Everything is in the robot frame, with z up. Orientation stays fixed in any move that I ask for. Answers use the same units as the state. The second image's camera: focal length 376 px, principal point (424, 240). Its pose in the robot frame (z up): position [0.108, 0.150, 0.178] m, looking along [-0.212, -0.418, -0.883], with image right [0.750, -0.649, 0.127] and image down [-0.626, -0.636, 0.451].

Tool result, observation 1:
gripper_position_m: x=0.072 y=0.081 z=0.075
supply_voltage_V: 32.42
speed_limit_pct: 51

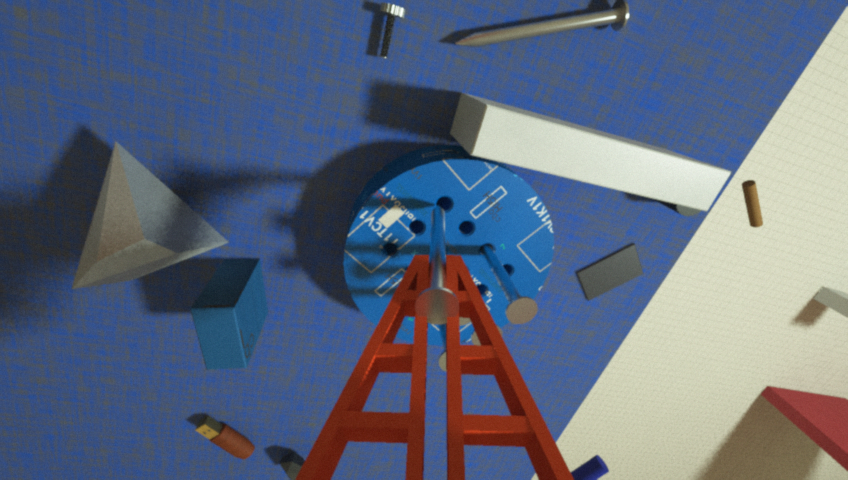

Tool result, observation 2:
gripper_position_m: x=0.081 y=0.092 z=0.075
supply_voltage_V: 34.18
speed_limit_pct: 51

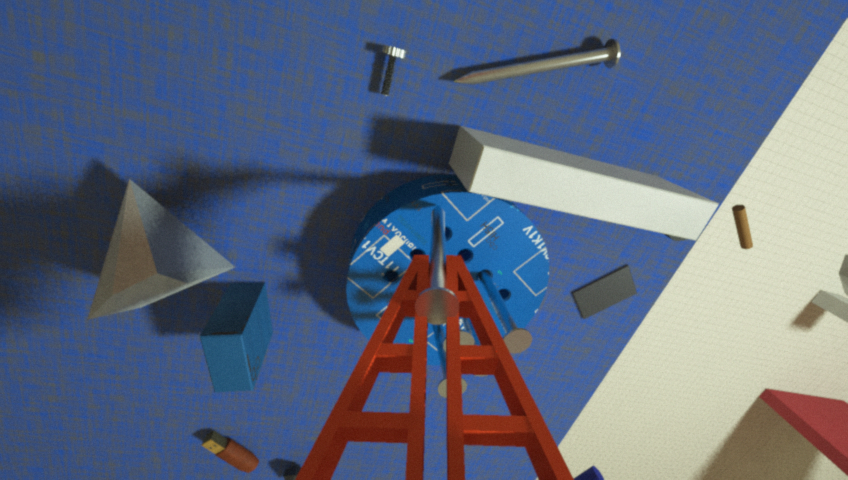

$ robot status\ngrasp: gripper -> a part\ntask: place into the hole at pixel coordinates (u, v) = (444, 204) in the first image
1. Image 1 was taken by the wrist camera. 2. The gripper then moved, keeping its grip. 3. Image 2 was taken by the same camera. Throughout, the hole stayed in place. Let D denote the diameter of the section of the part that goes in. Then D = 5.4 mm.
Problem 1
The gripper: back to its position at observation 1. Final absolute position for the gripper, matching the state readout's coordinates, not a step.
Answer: x=0.072 y=0.081 z=0.075
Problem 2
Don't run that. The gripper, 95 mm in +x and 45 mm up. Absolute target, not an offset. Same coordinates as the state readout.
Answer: x=0.176 y=0.092 z=0.120
